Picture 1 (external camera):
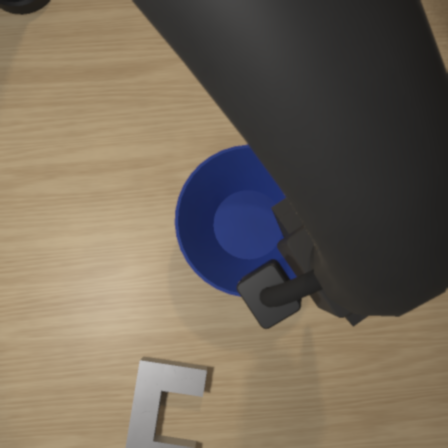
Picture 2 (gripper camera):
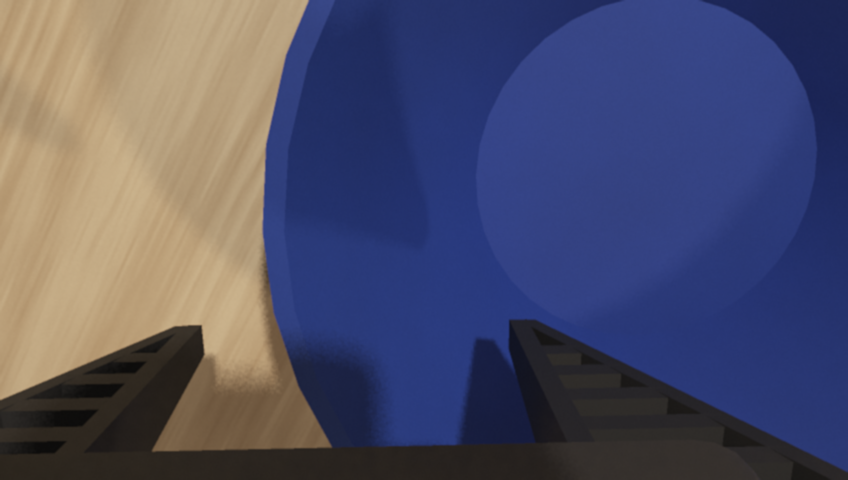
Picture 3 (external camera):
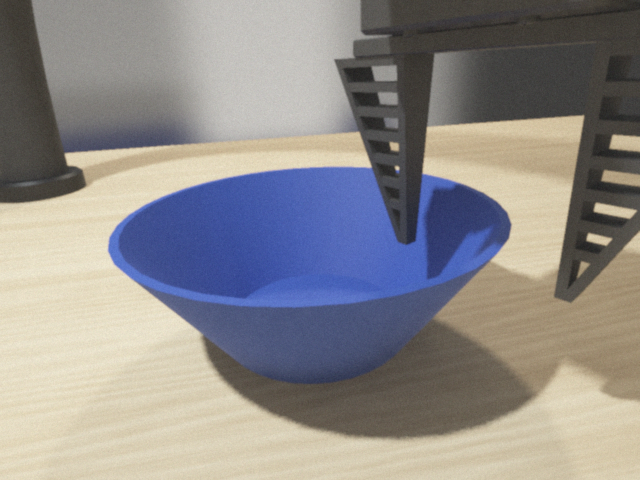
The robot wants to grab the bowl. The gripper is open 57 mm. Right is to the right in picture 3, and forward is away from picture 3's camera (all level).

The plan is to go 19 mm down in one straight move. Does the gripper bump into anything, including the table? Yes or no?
No
